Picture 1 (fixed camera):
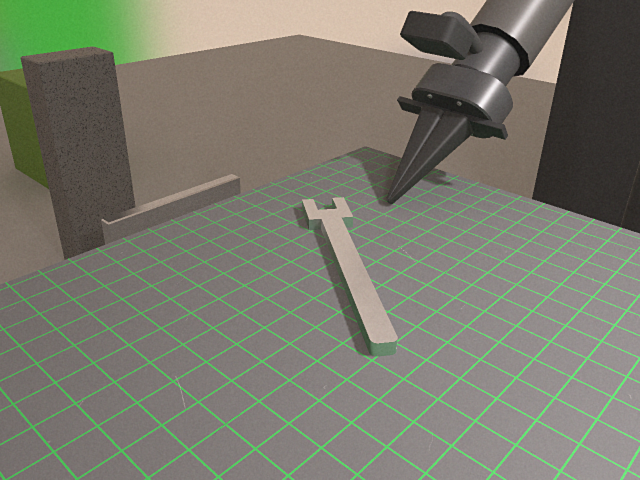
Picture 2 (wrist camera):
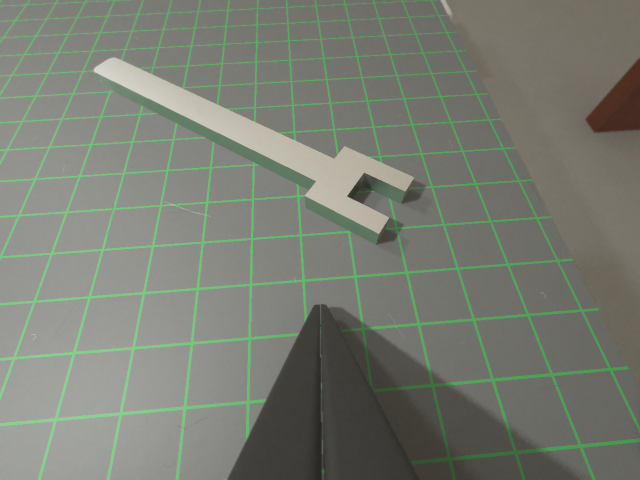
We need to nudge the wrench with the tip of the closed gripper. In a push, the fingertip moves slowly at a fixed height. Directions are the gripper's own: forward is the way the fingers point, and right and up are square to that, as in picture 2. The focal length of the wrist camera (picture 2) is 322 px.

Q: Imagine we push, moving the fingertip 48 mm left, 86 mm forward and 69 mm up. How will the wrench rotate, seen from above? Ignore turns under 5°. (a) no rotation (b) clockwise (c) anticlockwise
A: a

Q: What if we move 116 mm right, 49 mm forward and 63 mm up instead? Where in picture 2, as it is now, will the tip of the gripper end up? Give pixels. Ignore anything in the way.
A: [550, 143]

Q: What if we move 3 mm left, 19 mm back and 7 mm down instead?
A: [312, 353]
